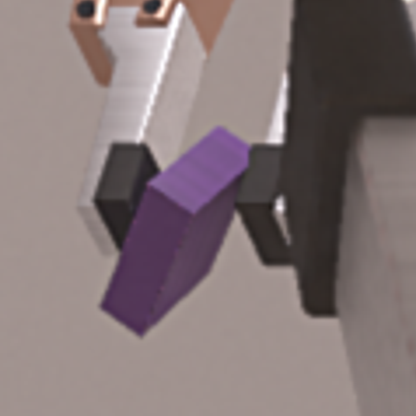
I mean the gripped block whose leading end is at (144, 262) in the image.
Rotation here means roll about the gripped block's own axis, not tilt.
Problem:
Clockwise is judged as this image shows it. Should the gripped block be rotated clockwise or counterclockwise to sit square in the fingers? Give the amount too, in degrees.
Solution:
counterclockwise, 31 degrees

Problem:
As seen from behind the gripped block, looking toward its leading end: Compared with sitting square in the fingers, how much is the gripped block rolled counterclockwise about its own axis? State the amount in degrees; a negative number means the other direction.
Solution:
31
